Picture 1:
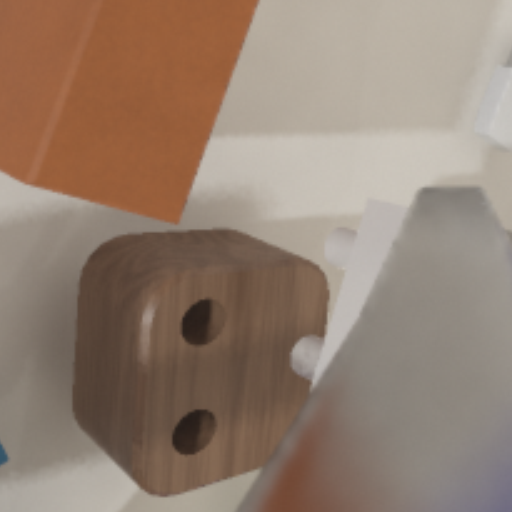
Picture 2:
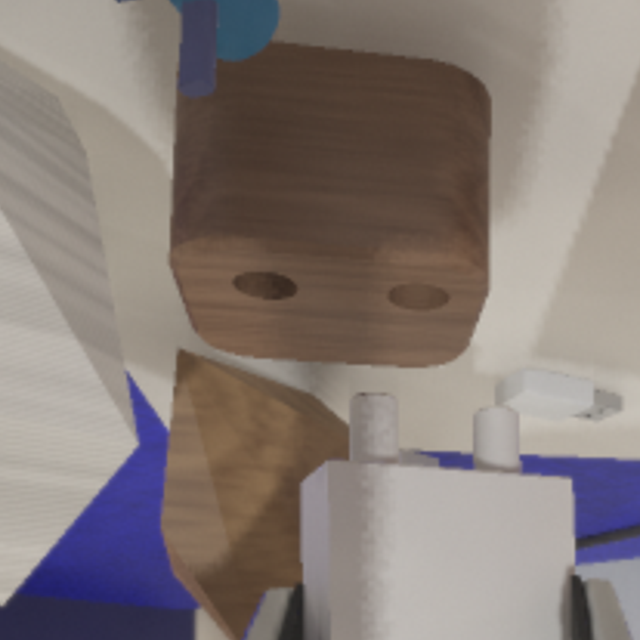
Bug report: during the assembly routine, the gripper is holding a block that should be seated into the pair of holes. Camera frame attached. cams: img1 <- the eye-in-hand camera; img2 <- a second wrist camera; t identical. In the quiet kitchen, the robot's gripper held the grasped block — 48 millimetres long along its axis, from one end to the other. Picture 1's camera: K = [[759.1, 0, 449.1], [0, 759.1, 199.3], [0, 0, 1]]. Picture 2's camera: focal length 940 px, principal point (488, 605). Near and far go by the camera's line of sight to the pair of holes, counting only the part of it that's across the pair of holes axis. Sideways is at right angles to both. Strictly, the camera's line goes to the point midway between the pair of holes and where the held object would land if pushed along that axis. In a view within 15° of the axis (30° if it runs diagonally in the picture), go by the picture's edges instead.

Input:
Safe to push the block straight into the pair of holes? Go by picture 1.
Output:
Not yet. Swing the block's tail end 2° toward the bottom of the picture, pivoting on its tip. Twist it 16° counterclockwise, as seen from its tail end. Shift the block 23.5 mm toward the bottom of the picture and 7.6 mm to the near side. Then slide it straight in.

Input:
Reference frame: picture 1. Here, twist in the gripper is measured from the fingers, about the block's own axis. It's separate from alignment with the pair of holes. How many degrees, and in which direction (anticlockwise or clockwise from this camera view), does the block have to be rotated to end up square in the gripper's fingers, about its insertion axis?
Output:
26°, anticlockwise
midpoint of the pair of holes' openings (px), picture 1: (199, 377)
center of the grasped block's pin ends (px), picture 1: (321, 299)
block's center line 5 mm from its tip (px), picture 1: (338, 306)
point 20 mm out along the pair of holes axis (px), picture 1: (258, 419)
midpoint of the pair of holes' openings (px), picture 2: (342, 291)
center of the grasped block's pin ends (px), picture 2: (436, 405)
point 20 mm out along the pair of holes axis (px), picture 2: (340, 427)
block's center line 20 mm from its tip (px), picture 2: (439, 525)
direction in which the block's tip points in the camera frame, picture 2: [-0.03, -1.00, 0.08]
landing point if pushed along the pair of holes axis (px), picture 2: (437, 349)
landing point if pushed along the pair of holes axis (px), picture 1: (293, 286)

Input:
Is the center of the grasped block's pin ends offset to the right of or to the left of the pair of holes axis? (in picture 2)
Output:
right

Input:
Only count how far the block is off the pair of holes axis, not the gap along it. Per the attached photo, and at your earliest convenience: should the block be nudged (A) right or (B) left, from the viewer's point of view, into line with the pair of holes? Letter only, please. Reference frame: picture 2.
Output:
B

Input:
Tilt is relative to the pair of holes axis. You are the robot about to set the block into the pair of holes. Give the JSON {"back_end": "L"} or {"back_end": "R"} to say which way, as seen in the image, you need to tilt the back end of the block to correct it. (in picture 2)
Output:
{"back_end": "L"}

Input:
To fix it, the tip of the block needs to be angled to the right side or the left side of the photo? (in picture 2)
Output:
It needs to be angled to the right side.
